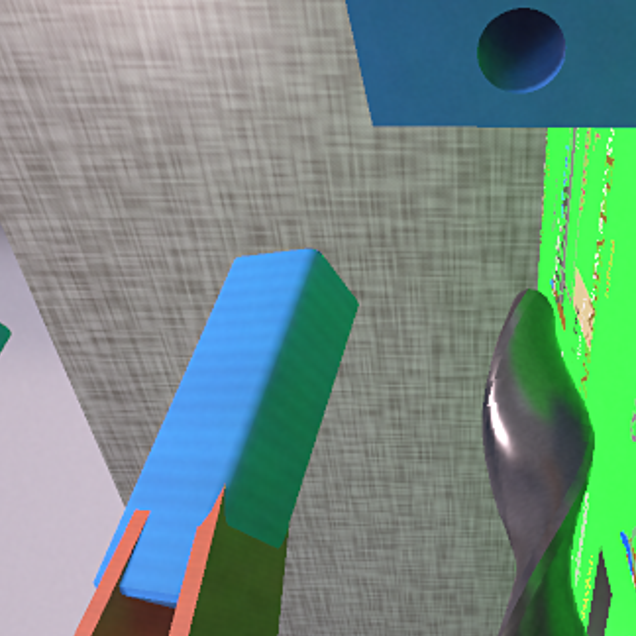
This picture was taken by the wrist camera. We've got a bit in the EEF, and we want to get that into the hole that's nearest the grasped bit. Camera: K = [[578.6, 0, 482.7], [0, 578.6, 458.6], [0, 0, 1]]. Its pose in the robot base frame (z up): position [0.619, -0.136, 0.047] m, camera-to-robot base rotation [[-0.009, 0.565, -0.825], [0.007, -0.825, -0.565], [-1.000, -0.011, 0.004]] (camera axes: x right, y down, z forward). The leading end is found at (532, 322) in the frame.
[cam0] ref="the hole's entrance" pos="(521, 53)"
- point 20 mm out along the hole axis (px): (522, 172)
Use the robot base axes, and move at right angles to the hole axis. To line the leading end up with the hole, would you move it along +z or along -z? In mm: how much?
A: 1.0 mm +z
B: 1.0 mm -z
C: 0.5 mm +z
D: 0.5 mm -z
A
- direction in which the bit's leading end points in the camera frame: [0.00, -0.91, 0.41]
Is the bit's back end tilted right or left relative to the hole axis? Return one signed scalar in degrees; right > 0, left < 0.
+1
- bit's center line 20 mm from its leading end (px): (539, 483)
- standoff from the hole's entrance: 41.4 mm
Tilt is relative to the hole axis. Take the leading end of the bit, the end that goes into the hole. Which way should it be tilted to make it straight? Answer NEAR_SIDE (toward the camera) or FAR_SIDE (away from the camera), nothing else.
NEAR_SIDE
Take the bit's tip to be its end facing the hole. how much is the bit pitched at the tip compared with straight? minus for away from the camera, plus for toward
-7°
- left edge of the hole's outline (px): (477, 56)
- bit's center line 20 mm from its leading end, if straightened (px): (535, 491)
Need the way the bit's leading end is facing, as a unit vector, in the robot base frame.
[-0.86, 0.52, 0.01]
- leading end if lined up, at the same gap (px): (523, 323)
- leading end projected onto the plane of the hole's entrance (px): (528, 53)
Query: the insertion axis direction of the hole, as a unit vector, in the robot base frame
[-0.78, 0.63, 0.00]
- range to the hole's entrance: 9.6 cm
